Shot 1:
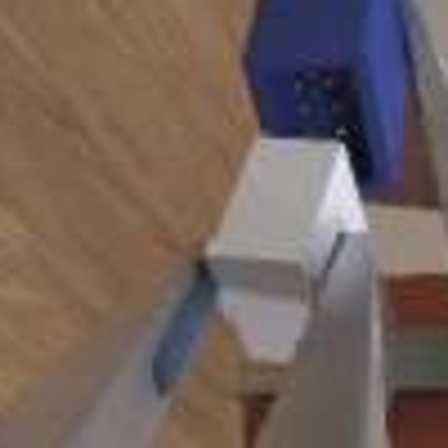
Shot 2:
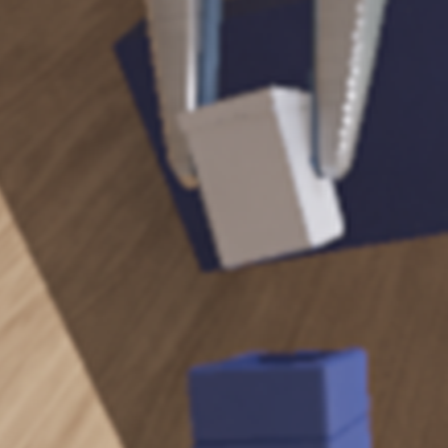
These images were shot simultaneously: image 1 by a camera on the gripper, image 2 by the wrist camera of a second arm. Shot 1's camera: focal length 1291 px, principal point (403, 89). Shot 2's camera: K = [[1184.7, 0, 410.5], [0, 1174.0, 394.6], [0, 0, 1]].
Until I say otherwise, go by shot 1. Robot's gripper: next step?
Tilt the gripped connector's rear end 8.1° right and 9.4° towards the camera, pivoting on its leading end. Move the gripped connector 0.7 mm left and 1.7 mm away from the camera. Then push it straight in.

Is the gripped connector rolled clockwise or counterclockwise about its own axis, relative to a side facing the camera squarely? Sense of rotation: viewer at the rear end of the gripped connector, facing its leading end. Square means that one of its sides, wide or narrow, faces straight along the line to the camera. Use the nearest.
Counterclockwise

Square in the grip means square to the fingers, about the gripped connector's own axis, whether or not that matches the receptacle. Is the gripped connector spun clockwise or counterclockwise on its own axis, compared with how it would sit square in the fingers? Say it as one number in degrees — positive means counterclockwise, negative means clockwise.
0.6
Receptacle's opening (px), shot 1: (321, 128)
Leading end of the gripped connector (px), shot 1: (316, 191)
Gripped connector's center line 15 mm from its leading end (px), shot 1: (282, 290)
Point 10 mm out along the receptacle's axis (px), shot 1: (313, 180)
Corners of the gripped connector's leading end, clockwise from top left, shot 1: (256, 134), (343, 140), (372, 243), (292, 236)
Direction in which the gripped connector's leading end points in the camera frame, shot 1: [0.22, -0.72, 0.65]
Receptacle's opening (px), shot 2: (281, 357)
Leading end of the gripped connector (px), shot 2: (287, 249)
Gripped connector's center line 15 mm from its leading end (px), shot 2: (254, 129)
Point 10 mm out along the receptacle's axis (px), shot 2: (276, 277)
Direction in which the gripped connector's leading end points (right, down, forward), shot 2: [0.24, 0.95, 0.19]
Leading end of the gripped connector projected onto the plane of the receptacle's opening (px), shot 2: (293, 356)
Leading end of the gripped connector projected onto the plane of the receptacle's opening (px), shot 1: (328, 119)
